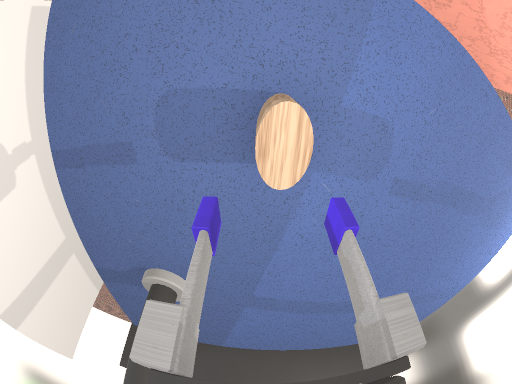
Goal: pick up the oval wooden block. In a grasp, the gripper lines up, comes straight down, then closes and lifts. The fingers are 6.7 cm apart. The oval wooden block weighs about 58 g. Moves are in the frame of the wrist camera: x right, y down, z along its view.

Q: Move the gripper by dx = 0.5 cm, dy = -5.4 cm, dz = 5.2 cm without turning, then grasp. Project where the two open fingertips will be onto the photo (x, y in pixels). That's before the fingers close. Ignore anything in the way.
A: (235, 144) and (311, 145)

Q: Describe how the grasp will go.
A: It's held firmly, and lifts cleanly.
